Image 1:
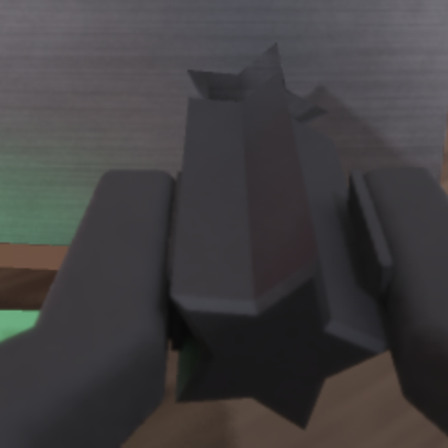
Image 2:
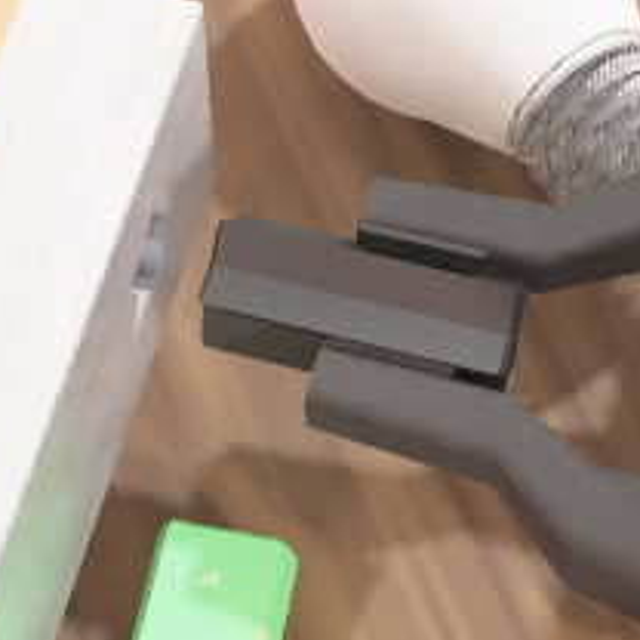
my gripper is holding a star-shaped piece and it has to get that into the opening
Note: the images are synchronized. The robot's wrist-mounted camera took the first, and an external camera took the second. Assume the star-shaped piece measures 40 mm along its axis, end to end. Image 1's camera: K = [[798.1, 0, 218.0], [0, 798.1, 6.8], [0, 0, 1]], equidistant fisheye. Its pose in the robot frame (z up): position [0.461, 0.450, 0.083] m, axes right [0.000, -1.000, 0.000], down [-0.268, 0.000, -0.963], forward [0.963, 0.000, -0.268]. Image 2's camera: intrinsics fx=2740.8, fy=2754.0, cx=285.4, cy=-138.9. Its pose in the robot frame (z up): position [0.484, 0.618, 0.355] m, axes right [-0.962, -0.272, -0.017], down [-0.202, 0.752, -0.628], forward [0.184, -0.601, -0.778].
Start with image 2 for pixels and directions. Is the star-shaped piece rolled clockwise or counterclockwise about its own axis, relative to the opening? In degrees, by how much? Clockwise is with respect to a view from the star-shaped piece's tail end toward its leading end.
0°
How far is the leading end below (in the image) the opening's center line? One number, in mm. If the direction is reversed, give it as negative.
-0.2
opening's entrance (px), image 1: x=250, y=112
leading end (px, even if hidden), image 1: x=253, y=138
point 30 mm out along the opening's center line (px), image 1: x=262, y=233
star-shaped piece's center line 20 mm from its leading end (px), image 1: x=261, y=223
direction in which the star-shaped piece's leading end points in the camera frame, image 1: [0.00, -0.27, 0.96]
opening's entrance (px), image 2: x=151, y=259
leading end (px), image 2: x=213, y=272
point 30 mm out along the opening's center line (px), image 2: x=371, y=312
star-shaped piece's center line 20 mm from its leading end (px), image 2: x=361, y=308
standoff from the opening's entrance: 8.6 mm
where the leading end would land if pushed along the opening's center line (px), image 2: x=151, y=257
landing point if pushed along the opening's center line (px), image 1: x=250, y=110
